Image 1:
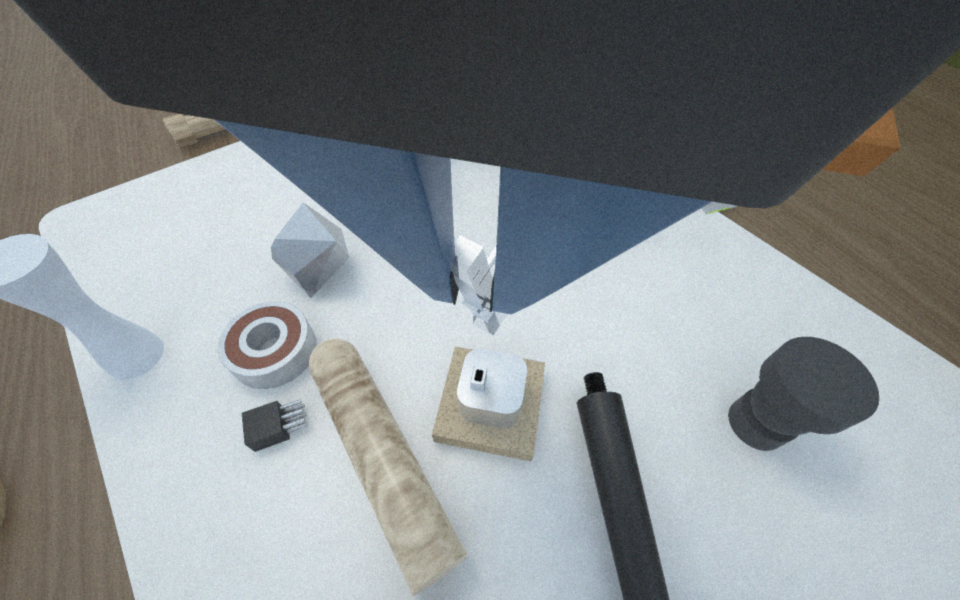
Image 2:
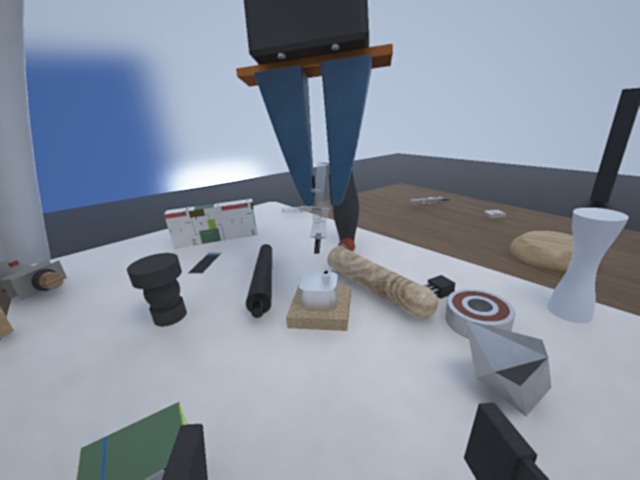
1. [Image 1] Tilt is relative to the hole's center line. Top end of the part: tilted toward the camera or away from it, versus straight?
Toward

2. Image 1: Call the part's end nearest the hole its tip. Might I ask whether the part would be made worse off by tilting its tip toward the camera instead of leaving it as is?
No

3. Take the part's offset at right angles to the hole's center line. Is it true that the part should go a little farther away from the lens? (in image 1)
No

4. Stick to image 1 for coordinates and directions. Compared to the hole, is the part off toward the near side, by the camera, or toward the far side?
Toward the far side, 10.4 mm.

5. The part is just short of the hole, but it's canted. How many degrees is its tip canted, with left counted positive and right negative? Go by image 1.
-9°

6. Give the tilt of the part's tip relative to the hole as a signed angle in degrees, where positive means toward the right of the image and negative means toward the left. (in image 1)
+9°

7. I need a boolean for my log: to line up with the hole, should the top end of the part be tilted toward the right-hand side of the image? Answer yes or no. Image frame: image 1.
yes

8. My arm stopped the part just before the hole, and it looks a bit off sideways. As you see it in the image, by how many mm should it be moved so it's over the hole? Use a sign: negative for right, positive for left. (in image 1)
+5.6 mm

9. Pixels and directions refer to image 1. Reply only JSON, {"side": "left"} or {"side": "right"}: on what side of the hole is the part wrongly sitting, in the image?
{"side": "right"}

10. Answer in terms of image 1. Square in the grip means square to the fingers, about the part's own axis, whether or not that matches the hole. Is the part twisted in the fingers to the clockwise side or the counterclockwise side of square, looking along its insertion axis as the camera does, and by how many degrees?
the clockwise side, 22 degrees

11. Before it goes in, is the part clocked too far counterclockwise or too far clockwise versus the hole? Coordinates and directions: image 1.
clockwise

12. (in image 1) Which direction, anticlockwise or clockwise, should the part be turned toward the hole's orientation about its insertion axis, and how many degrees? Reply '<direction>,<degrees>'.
anticlockwise,23
